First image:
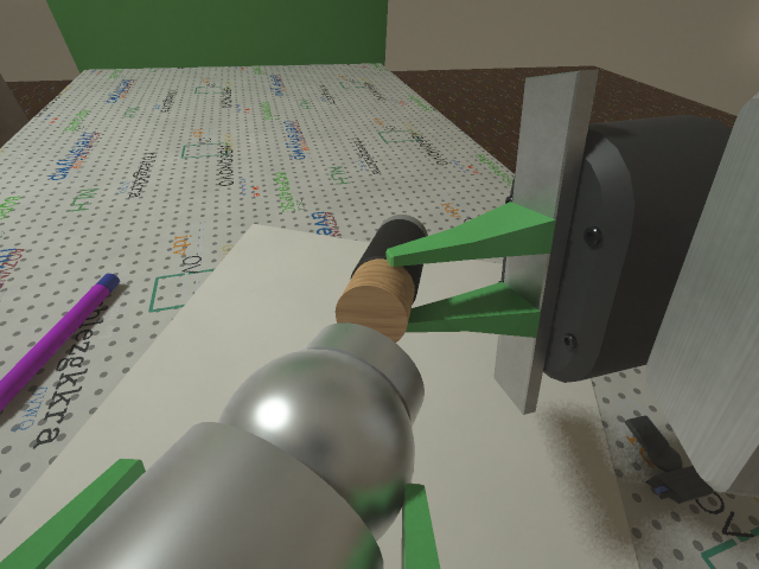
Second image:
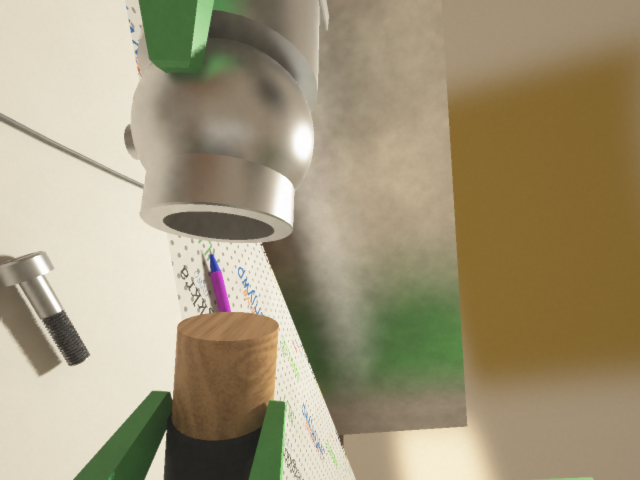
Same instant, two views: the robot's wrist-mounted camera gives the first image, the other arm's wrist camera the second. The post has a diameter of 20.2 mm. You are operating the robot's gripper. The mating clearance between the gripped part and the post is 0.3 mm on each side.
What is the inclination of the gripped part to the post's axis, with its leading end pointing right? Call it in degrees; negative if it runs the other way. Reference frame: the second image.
-1
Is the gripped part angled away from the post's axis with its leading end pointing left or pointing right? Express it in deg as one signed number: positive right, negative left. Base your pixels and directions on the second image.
-1
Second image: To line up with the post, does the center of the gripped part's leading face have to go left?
No
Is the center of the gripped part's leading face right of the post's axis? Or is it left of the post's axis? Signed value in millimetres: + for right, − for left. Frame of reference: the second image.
-3
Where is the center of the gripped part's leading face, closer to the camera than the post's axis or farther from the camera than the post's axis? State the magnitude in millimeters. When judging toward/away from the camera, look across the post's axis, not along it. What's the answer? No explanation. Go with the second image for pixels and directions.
Closer, 2 mm
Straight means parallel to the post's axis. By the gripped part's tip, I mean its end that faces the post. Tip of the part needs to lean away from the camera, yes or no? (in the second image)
Yes
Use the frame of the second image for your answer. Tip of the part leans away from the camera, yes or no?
No
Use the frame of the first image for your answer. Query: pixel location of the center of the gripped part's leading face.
(364, 374)
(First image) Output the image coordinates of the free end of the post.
(370, 318)
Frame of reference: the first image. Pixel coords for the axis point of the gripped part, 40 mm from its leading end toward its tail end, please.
(238, 566)
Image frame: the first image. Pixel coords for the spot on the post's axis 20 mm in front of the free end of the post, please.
(351, 366)
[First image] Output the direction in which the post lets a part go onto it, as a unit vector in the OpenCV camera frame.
[0.20, -0.46, 0.87]
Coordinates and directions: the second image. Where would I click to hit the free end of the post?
(230, 324)
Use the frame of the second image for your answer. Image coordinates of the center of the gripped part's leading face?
(221, 228)
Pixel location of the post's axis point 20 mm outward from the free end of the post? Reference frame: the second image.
(236, 228)
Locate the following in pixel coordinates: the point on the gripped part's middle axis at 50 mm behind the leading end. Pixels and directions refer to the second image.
(240, 22)
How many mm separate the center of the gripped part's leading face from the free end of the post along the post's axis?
20 mm
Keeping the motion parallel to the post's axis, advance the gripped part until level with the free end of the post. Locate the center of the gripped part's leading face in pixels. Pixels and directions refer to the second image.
(215, 327)
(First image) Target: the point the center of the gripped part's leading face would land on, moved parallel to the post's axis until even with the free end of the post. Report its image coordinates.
(381, 325)
